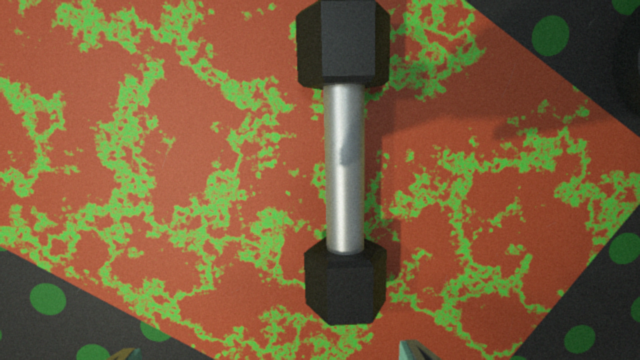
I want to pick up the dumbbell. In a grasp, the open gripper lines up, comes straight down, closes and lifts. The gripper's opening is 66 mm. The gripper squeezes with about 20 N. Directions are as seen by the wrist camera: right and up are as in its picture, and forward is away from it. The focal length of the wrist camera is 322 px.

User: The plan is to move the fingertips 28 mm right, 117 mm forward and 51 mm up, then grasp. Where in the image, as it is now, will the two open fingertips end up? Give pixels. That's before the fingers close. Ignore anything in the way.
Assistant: (291, 171) and (397, 170)

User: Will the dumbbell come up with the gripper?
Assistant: Yes.

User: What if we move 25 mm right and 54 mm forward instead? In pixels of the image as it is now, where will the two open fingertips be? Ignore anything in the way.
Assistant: (273, 288) and (426, 284)

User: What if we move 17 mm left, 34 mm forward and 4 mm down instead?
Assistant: (149, 317) and (331, 312)

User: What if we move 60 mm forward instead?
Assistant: (217, 284) and (366, 280)

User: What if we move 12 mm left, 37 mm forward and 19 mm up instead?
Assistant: (164, 253) and (342, 250)
